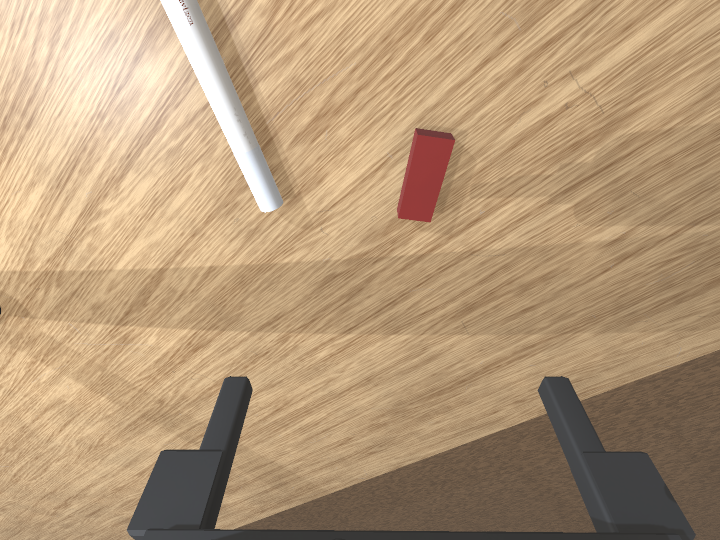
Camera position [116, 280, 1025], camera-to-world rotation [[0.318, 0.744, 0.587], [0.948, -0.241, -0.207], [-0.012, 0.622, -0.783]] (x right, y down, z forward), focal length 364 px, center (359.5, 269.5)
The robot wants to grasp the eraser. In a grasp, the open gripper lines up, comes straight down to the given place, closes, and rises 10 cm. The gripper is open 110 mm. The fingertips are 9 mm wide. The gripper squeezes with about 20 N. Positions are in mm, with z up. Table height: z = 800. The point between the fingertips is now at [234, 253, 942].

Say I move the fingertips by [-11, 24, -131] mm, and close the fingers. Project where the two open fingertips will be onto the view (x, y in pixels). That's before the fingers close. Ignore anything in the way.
[327, 186] and [501, 184]

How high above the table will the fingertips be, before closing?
10 mm

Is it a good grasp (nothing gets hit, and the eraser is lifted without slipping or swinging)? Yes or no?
No
